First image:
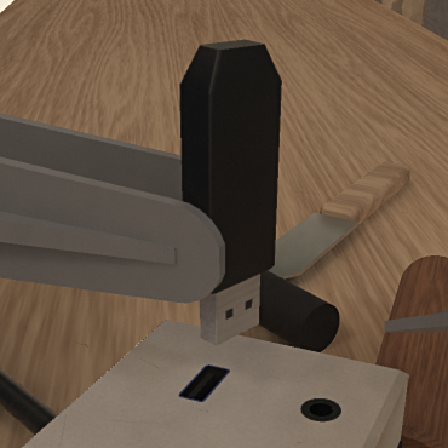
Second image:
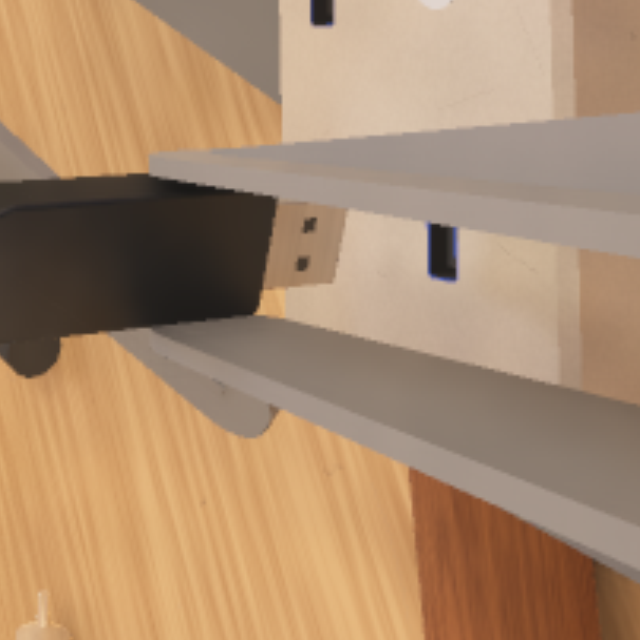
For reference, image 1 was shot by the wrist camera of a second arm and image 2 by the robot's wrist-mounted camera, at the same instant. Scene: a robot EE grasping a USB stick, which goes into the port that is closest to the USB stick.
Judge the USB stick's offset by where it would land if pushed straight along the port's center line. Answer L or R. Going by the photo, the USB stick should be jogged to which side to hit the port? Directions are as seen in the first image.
L
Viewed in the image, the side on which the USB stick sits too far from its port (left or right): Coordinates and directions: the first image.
Right
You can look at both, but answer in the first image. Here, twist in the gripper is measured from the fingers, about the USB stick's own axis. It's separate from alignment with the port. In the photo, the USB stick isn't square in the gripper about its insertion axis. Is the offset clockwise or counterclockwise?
Clockwise
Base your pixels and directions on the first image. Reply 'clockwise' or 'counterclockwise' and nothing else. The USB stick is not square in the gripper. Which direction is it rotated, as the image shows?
clockwise
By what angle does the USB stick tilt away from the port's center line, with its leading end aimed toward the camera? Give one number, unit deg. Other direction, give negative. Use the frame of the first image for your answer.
0
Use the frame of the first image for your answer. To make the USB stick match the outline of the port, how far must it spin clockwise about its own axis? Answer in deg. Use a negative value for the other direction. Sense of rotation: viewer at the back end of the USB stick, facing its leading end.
-19
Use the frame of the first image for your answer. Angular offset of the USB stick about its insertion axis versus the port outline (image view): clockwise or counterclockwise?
clockwise
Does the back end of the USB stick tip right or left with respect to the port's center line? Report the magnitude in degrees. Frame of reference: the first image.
right, 1°
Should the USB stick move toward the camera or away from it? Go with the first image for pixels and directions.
away
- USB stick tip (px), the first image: (230, 331)
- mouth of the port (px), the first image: (204, 382)
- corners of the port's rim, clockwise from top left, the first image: (207, 365), (229, 370), (202, 401), (179, 395)
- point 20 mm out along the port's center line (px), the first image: (203, 294)
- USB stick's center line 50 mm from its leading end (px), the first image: (232, 62)
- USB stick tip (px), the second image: (333, 233)
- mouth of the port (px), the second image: (441, 229)
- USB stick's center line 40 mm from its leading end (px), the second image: (49, 258)
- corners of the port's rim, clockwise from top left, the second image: (428, 179), (454, 182), (456, 280), (430, 275)
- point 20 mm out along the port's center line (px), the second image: (314, 240)
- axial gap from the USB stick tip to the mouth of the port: 13.1 mm
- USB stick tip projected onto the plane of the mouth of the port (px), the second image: (414, 226)
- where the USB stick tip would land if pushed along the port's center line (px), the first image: (230, 388)
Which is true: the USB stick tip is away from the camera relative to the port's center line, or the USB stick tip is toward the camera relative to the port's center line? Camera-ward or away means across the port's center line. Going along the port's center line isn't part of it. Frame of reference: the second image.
away
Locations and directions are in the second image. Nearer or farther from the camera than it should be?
farther
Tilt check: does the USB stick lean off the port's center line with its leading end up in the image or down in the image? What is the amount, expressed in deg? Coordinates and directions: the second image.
0°
